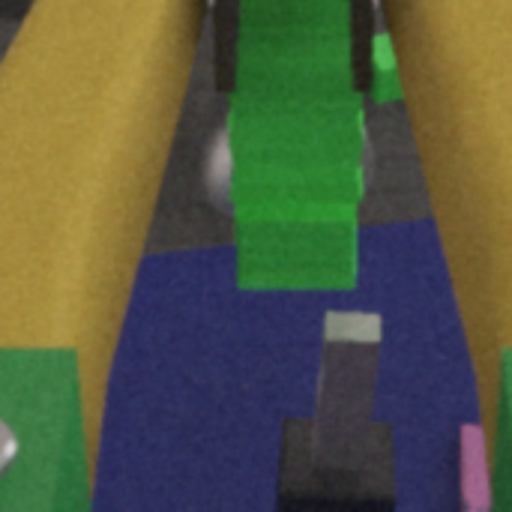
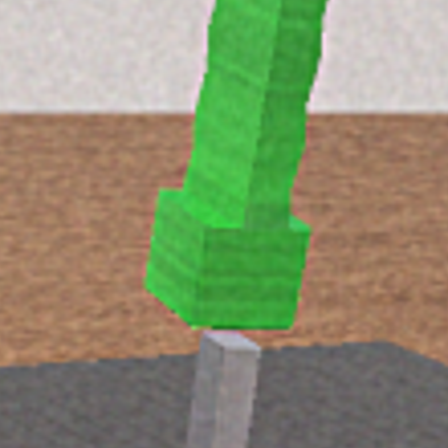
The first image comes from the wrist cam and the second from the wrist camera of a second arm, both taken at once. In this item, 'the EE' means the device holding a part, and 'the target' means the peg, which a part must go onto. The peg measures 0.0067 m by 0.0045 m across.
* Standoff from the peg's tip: 5.6 mm
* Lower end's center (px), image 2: [217, 308]
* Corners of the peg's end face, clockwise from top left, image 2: [201, 332], [236, 332], [261, 347], [225, 347]
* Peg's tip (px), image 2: [231, 339]
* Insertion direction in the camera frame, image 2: [-0.08, 0.91, 0.41]
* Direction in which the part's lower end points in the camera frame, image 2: [-0.10, 0.88, 0.46]
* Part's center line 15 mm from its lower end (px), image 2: [240, 172]
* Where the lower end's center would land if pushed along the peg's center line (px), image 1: [293, 288]
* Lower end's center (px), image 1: [296, 254]
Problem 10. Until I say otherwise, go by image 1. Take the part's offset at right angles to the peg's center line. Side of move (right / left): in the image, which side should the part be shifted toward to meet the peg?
Right
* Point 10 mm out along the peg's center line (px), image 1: [360, 266]
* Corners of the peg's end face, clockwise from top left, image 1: [326, 311], [379, 314], [380, 341], [326, 339]
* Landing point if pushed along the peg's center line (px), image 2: [210, 357]
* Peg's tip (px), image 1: [353, 326]
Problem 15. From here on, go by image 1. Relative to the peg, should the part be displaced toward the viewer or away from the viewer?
Toward the viewer
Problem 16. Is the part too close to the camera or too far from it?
Too far
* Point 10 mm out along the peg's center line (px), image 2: [243, 253]
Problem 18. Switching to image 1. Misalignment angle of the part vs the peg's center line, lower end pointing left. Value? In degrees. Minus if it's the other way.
-4
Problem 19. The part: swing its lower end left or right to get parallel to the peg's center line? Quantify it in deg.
4 degrees left
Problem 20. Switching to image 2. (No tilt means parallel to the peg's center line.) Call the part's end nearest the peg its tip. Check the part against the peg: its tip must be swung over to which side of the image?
Right
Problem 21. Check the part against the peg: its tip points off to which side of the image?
Left
